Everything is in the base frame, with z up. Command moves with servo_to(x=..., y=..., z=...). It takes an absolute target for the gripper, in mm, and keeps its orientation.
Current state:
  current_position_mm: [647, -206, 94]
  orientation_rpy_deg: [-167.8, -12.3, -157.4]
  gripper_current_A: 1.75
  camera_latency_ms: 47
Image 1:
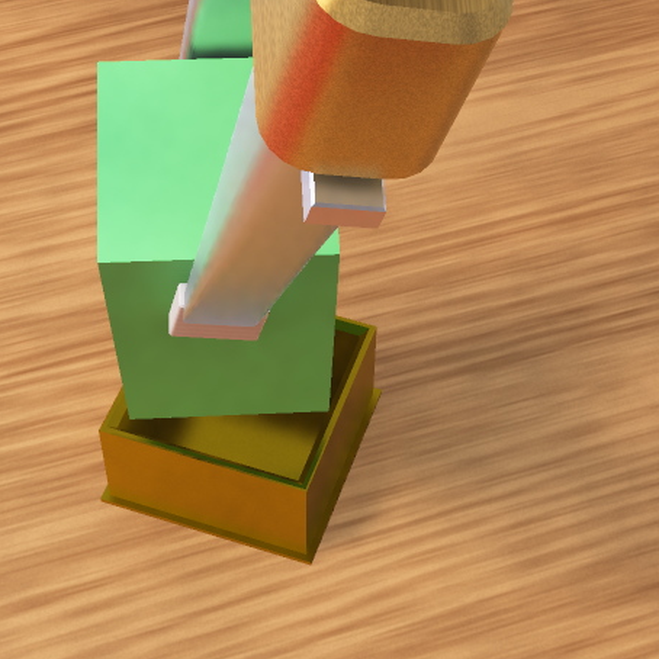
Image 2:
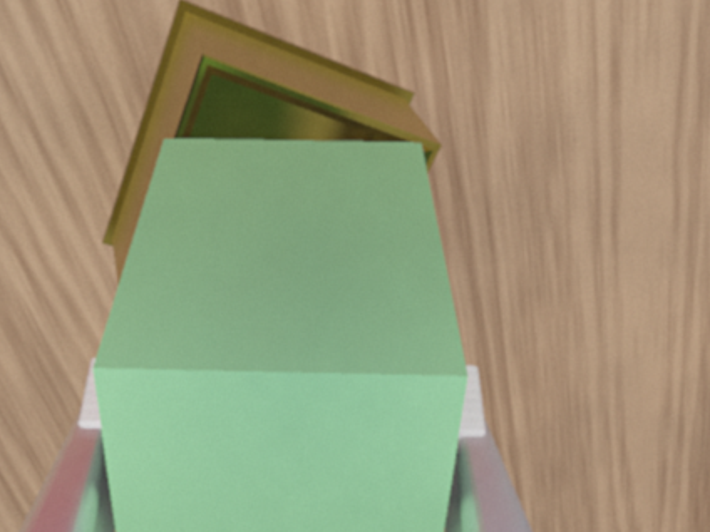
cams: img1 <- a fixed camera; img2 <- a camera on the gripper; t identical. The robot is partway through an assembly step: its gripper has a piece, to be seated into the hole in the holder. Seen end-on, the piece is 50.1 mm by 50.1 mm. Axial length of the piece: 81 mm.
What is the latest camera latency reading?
47 ms
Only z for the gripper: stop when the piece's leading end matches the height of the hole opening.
servo_to(x=647, y=-206, z=71)
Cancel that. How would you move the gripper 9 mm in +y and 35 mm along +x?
servo_to(x=682, y=-197, z=94)
